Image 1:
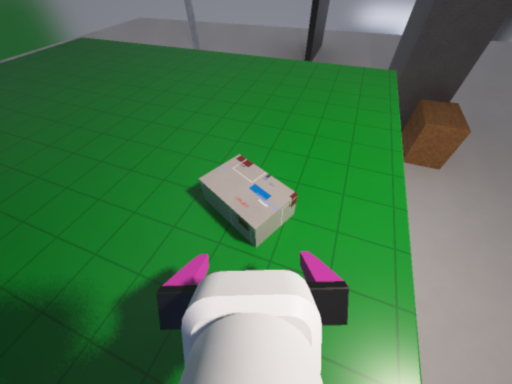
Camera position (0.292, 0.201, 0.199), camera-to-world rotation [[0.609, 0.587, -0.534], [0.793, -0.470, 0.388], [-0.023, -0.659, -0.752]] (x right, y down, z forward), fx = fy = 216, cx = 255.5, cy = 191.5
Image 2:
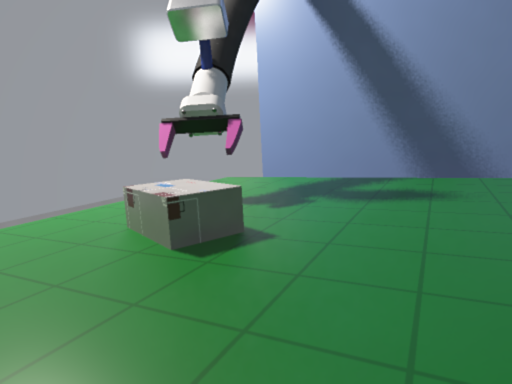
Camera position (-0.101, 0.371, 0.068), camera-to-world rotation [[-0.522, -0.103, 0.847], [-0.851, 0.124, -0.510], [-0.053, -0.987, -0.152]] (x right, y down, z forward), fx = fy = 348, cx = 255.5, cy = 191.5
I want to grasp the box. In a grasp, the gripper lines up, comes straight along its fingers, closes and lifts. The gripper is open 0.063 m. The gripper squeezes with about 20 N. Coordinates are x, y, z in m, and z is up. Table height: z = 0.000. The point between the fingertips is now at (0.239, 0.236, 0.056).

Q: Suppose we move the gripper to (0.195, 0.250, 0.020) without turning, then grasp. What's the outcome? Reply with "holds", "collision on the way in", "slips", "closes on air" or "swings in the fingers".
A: slips
